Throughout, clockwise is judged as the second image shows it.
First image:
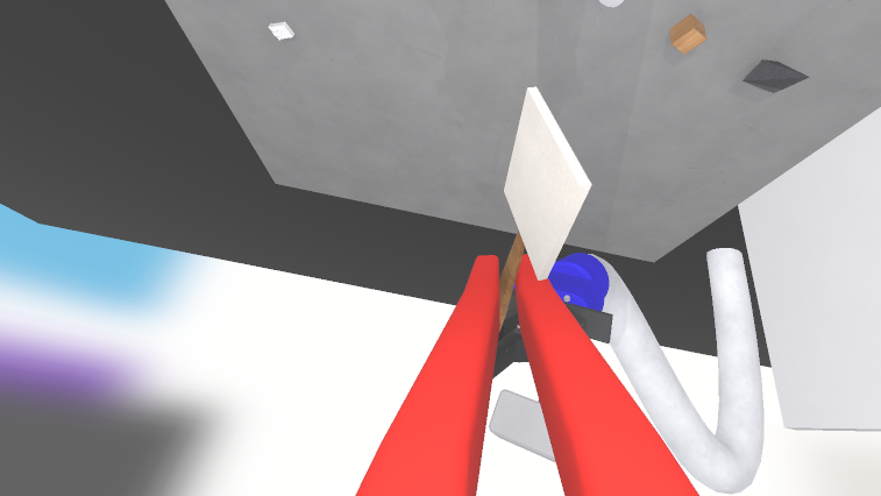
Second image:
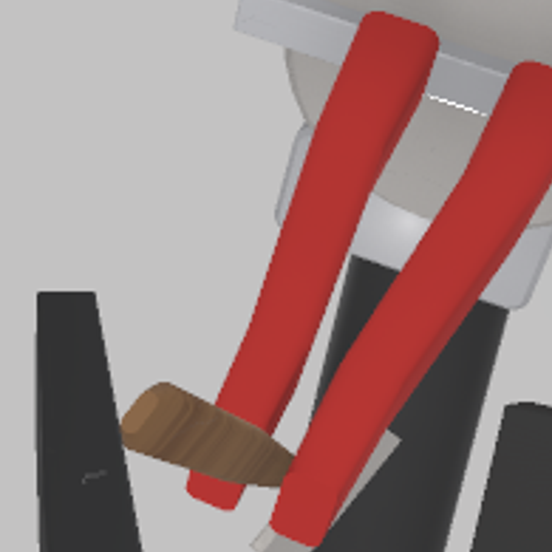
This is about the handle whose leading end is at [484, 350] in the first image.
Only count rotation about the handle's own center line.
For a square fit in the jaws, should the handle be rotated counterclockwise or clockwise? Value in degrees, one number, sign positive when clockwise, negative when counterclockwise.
-16
